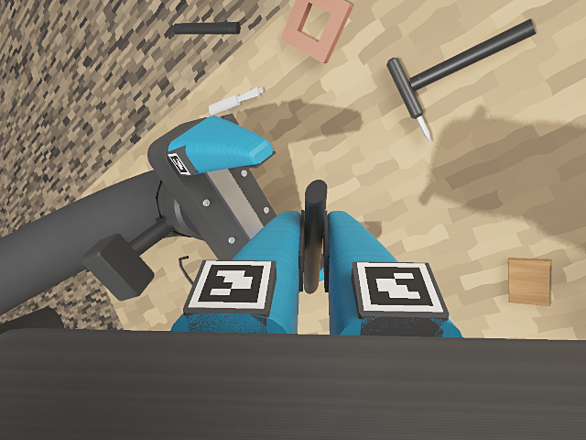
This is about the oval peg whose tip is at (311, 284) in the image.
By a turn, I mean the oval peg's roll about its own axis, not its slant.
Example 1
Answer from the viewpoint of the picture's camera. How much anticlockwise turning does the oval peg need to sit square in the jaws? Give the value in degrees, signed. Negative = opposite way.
+20
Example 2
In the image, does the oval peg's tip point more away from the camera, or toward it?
away
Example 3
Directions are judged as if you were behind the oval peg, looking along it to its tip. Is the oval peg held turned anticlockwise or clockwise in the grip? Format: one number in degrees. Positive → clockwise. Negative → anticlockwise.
+20
